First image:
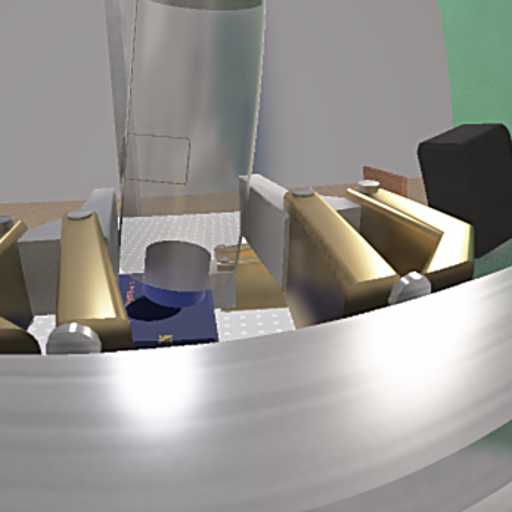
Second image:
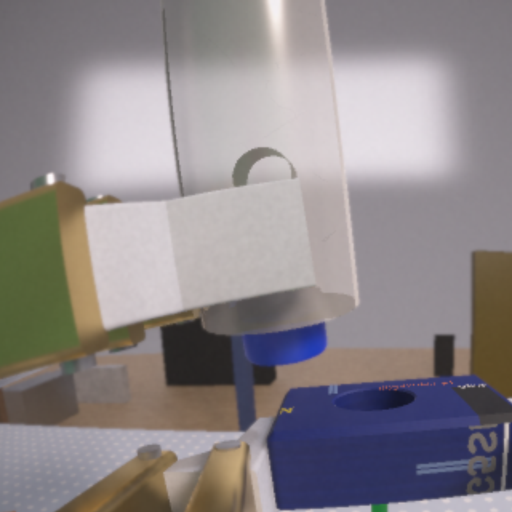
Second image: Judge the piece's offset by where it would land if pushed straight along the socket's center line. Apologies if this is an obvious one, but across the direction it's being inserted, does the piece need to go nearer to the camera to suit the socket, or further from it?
further
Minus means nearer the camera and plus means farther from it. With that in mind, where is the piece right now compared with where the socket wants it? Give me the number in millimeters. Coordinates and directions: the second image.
-7.0 mm
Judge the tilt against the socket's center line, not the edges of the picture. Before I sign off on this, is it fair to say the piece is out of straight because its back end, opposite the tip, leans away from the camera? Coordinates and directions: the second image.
No
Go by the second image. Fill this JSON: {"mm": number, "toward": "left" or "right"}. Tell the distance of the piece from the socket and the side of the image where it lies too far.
{"mm": 17.4, "toward": "left"}
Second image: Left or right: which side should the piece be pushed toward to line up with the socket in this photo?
right
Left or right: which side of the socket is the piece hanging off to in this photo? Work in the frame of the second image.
left
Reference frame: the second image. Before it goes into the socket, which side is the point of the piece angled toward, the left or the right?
It's angled toward the right.
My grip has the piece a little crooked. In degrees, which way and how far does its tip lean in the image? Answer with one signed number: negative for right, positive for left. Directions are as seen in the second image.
-2°
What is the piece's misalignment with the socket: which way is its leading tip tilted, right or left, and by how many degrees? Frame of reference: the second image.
Right, 2 degrees
